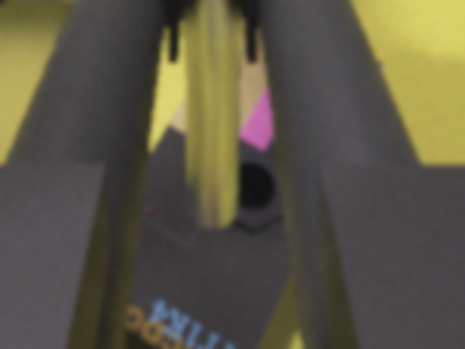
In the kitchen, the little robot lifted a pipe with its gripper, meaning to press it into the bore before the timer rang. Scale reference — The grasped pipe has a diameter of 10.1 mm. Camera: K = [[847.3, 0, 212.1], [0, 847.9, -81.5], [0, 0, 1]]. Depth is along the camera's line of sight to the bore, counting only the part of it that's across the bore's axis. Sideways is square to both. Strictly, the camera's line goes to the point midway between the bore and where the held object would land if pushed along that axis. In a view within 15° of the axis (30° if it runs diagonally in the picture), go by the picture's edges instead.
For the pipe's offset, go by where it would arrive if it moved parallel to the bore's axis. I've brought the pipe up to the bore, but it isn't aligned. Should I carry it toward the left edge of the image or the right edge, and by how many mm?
The right edge, 4.8 mm

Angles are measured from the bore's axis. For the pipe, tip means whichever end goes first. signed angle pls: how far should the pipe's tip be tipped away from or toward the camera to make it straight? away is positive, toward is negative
+9.1°

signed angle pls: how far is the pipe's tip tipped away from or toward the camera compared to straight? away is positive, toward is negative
-9.1°

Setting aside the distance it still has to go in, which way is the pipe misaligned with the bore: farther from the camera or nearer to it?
Nearer

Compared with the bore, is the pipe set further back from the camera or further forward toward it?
Further forward

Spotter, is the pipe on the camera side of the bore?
Yes

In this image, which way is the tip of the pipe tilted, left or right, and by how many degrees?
Right, 17.1 degrees

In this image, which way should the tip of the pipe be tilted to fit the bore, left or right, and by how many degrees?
Left, 17.1 degrees

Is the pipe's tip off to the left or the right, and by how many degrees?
The right, 17.1°
